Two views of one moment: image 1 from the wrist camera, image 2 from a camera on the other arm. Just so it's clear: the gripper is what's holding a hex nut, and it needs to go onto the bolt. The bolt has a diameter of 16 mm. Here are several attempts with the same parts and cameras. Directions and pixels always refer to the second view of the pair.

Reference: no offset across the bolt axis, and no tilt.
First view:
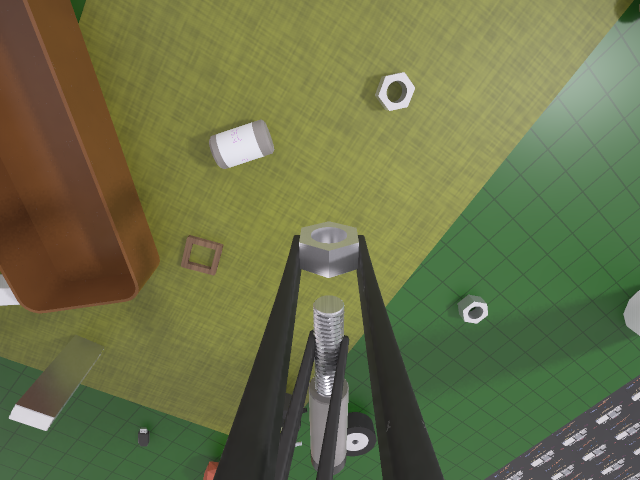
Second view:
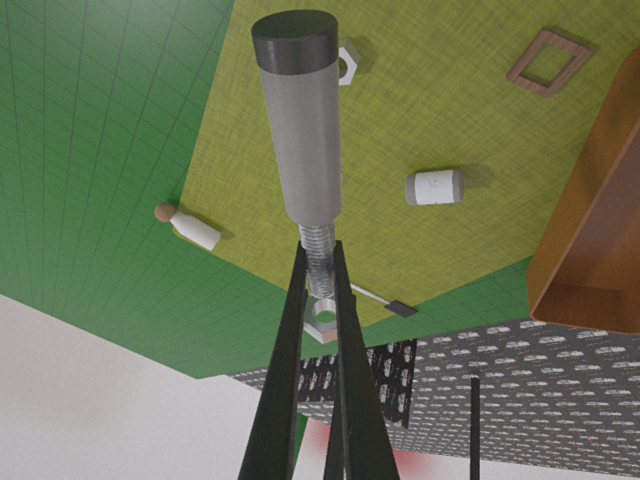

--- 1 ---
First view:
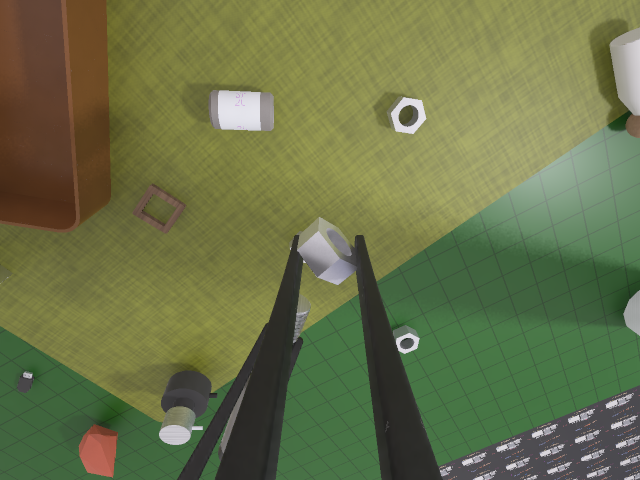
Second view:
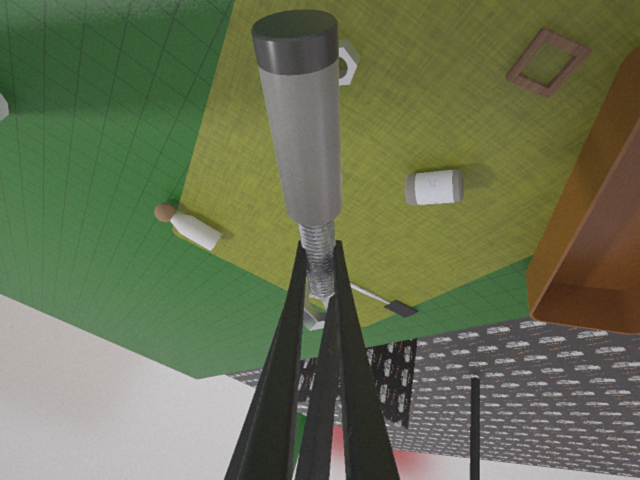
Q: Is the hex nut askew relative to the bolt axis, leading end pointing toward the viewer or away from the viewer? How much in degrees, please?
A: 7.1° toward

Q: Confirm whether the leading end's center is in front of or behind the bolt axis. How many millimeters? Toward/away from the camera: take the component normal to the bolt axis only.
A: 6.2 mm behind
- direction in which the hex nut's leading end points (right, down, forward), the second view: [0.36, -0.56, -0.75]
